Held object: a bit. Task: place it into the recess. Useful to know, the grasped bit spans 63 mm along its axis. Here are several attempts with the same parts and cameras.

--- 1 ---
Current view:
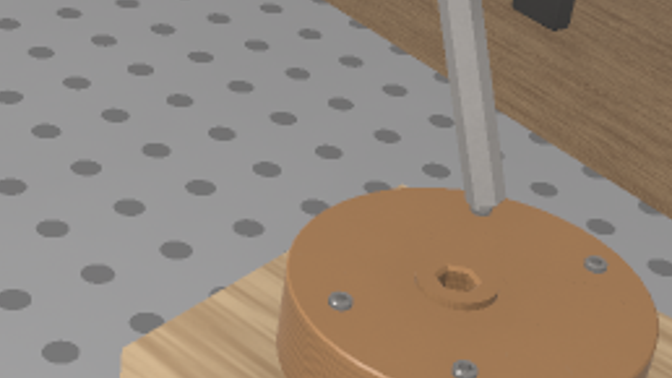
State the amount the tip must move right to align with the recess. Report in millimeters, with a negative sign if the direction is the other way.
-2
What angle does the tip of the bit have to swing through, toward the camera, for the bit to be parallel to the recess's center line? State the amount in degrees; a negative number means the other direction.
-2.7

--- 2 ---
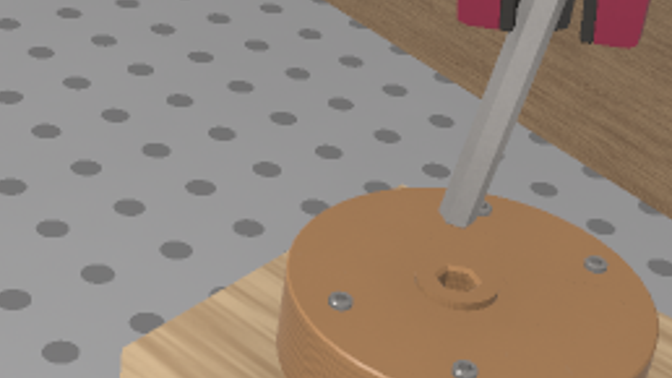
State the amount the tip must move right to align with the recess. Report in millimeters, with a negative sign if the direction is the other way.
+3
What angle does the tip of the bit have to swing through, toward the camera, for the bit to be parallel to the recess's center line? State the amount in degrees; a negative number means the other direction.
+4.2

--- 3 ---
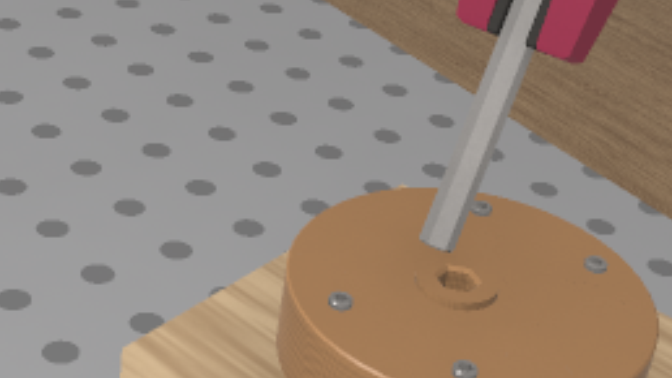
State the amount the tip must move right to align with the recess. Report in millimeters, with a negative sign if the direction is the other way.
+5
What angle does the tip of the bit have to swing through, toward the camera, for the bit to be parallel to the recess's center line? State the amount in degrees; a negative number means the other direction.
-24.9

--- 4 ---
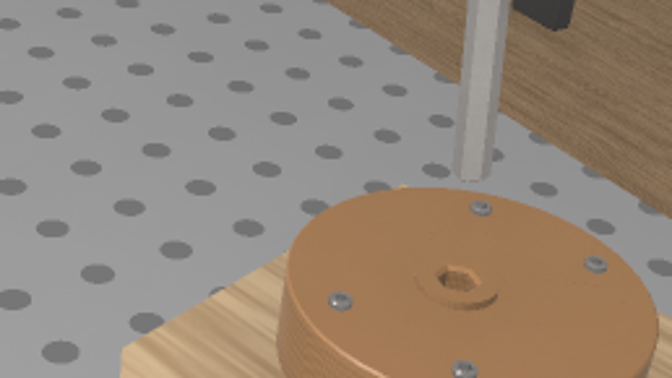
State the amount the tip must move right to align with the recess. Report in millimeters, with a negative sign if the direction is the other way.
+2
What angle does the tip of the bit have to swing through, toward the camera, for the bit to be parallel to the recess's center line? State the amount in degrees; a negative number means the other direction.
-2.9

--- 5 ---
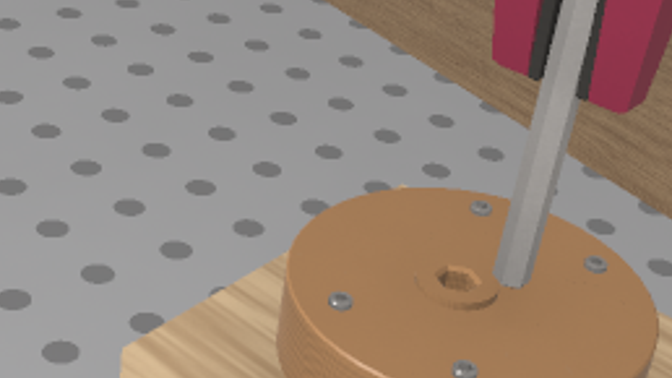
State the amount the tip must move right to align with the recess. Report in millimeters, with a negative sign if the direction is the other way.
-9
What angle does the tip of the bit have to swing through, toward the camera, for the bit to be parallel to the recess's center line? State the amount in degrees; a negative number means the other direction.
+1.5

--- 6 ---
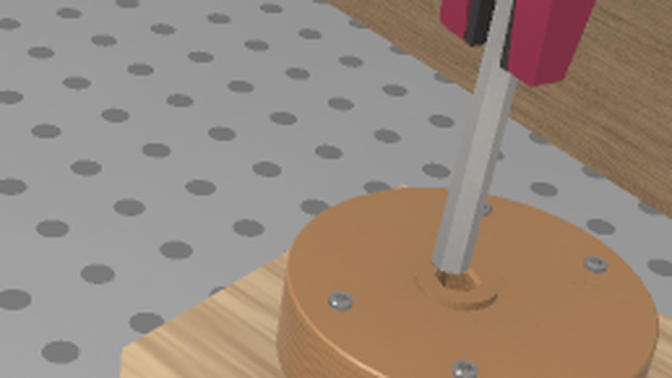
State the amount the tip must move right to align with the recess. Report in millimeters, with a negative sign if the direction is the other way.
+2
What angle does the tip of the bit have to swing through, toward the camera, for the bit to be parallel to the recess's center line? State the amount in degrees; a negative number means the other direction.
-10.4

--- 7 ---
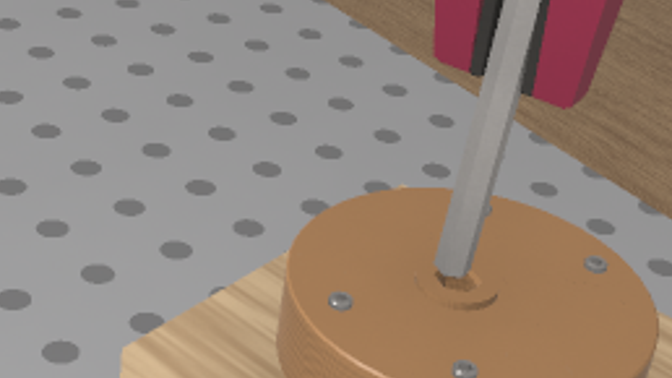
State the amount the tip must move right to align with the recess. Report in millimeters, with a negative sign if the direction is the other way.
+1
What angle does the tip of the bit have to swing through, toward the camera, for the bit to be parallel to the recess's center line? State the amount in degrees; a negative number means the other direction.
+2.2

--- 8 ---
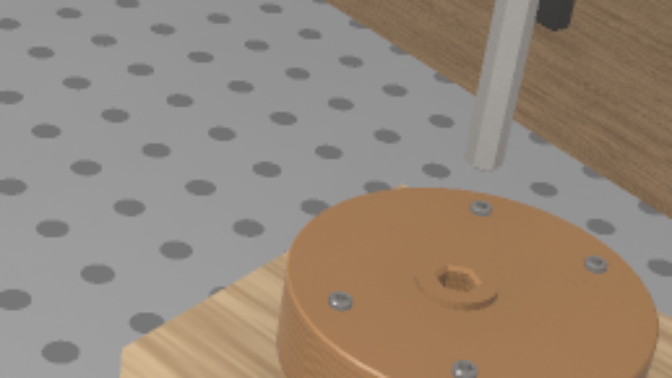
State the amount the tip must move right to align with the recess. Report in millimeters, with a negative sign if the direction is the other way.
0
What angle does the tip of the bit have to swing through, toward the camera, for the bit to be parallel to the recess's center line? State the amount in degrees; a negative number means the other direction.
0.0
